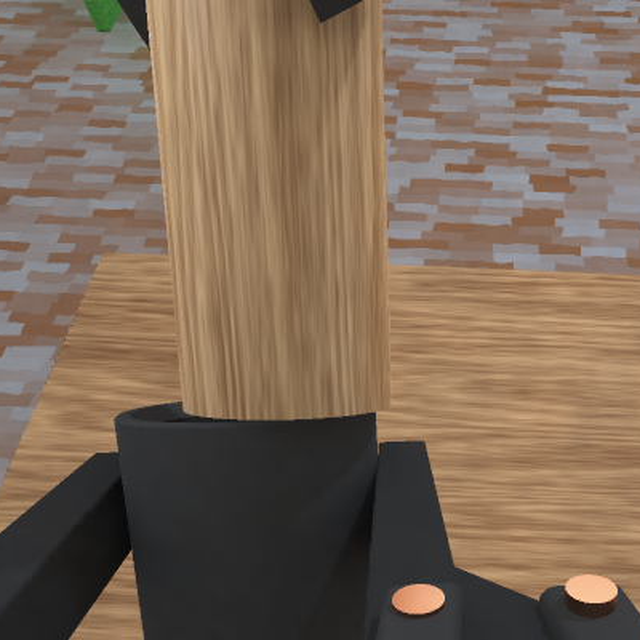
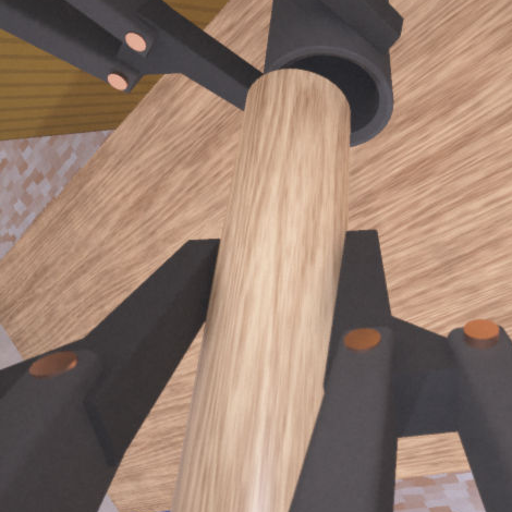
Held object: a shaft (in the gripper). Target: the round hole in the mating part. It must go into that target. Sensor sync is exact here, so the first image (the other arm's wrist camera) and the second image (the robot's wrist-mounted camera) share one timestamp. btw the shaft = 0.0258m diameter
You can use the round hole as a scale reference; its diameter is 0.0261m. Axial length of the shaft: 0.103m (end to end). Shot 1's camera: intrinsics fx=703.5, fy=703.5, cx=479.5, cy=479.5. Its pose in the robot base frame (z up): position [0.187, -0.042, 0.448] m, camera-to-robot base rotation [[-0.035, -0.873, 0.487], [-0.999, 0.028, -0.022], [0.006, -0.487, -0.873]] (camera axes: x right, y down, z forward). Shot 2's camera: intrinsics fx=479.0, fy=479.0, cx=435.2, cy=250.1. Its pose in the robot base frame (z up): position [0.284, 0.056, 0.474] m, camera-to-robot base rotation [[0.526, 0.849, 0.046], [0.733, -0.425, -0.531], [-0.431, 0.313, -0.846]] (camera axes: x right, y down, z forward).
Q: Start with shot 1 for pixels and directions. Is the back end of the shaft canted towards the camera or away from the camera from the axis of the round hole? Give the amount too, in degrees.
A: towards, 1 degree
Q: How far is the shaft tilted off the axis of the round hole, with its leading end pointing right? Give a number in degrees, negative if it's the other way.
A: -1
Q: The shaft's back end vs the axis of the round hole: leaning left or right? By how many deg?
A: right, 1 degree
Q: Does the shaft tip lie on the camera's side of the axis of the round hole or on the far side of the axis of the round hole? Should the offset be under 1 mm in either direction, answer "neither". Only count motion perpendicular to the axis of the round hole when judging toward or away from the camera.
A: camera's side
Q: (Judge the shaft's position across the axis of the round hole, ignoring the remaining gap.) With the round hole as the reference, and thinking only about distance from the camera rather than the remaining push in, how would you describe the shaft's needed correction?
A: Further from the camera
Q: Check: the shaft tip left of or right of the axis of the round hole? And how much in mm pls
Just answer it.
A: right, 5.1 mm
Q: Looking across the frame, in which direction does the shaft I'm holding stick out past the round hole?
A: To the right.
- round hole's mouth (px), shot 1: (251, 406)
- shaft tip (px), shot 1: (290, 405)
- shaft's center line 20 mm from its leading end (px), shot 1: (281, 243)
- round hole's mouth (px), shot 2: (329, 104)
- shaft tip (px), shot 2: (299, 111)
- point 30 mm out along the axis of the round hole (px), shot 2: (327, 194)
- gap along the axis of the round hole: 0.5 mm
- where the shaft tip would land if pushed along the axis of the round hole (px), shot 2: (299, 109)
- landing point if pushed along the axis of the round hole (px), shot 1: (291, 409)
